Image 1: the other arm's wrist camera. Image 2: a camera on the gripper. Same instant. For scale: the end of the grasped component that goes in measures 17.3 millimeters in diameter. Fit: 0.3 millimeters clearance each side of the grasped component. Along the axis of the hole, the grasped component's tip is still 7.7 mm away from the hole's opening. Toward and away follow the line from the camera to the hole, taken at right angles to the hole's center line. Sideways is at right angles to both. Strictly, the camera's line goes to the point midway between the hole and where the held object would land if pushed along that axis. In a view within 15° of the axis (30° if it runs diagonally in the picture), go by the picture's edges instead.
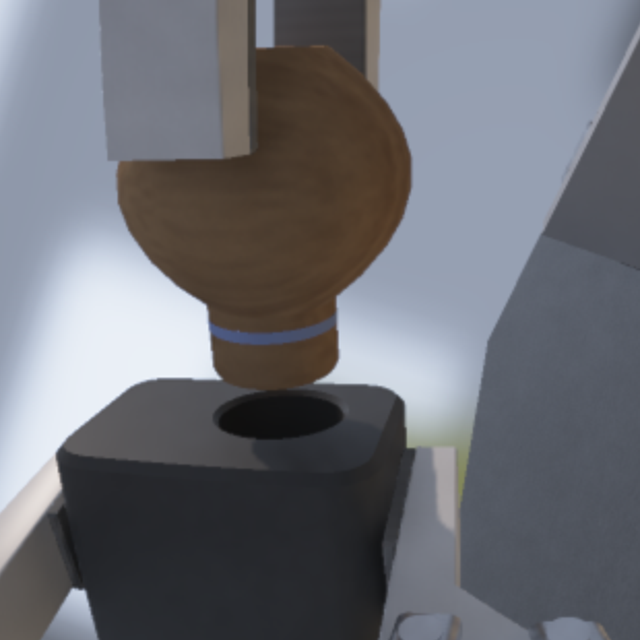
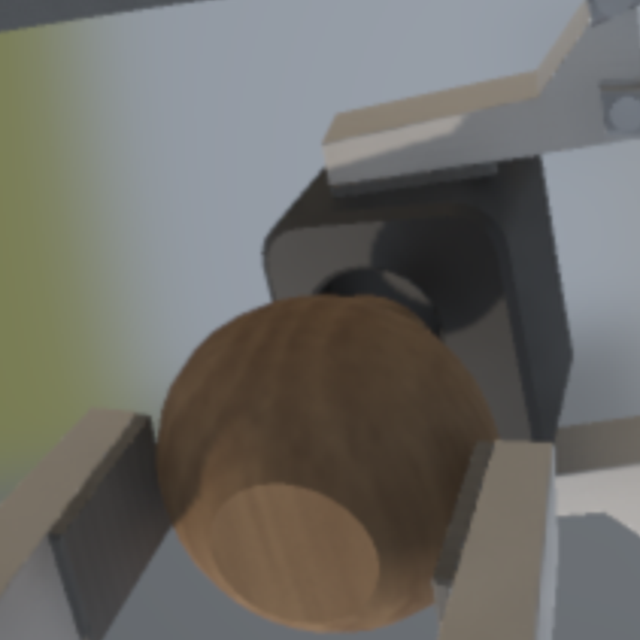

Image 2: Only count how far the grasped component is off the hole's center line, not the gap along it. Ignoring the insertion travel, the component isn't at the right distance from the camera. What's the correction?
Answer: Move it farther from the camera.

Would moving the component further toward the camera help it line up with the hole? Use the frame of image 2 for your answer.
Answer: No

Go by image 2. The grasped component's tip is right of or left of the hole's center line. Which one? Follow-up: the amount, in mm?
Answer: right, 1.4 mm

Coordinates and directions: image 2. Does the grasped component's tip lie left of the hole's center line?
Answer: no

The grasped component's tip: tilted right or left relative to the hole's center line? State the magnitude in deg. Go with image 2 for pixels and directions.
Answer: left, 2.6°

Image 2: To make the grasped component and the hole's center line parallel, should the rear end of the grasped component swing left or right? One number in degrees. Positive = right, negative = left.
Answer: -2.6

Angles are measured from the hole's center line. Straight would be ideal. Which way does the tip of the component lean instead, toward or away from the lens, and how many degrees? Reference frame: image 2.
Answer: Away from the lens, 2.9°

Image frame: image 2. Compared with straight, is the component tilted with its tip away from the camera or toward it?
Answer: It's tilted with its tip away from the camera.
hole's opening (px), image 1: (280, 412)
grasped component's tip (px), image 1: (276, 365)
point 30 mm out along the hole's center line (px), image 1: (266, 198)
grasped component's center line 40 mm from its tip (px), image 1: (261, 62)
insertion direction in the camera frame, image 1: [-0.01, 0.98, 0.20]
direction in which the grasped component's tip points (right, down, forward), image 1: [-0.02, 0.96, 0.27]
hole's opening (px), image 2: (373, 332)
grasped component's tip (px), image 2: (373, 355)
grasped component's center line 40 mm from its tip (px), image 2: (297, 545)
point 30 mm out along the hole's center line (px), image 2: (306, 458)
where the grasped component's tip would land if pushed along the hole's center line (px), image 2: (388, 327)
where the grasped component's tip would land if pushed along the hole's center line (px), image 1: (280, 418)
